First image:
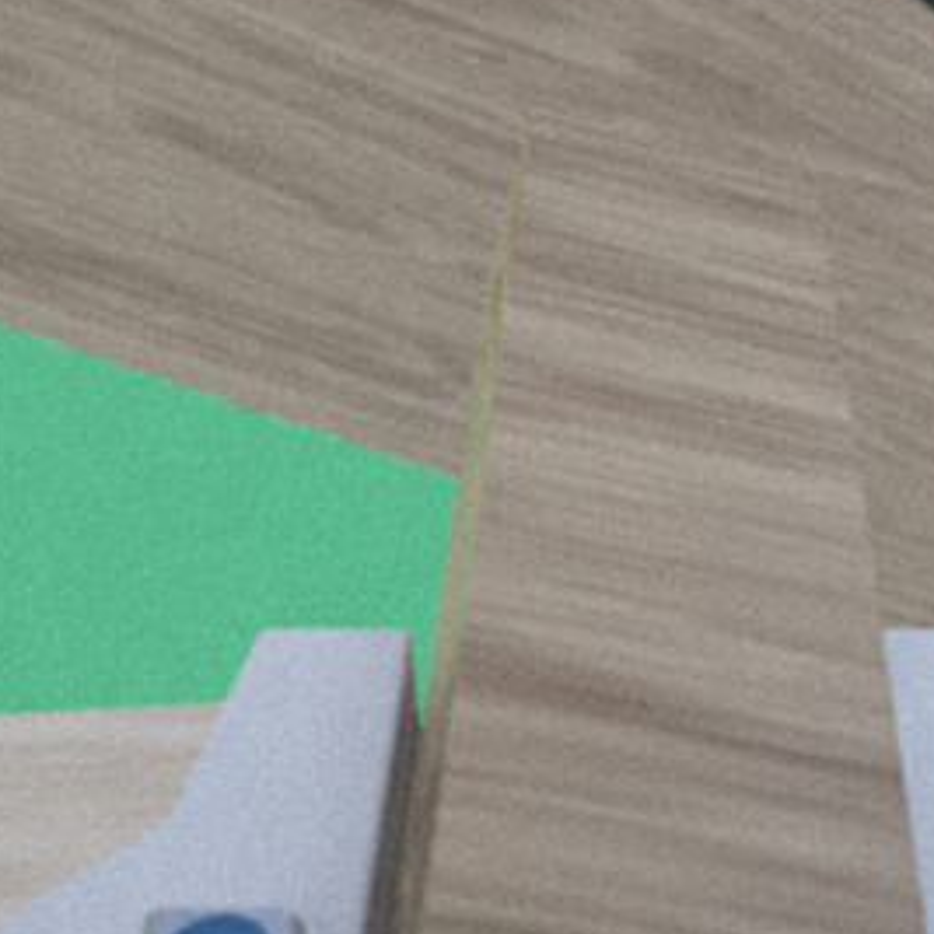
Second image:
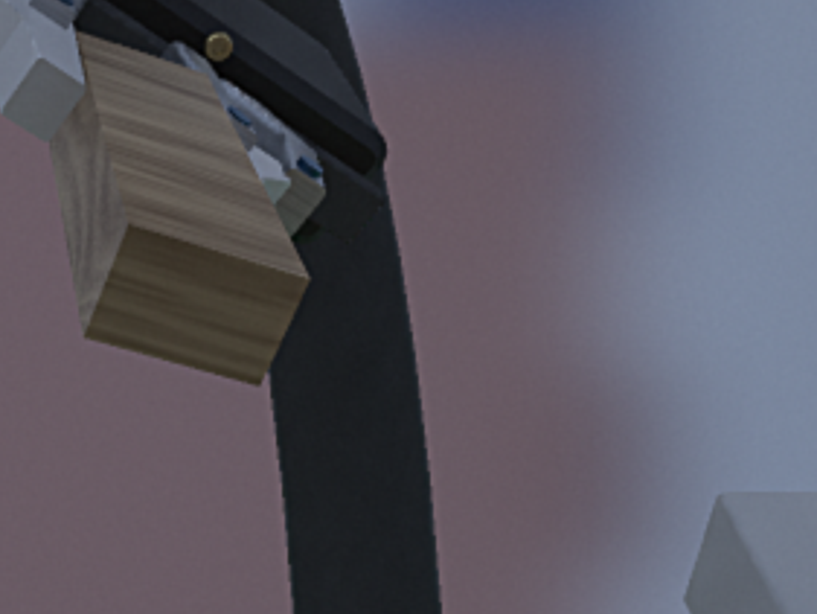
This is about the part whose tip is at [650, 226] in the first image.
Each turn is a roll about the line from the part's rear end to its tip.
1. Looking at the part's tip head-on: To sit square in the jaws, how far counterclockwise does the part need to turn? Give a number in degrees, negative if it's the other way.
-15
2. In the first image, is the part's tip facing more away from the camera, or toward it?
Away
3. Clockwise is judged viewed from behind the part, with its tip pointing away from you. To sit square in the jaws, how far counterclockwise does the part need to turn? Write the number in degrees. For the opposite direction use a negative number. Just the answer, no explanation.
15
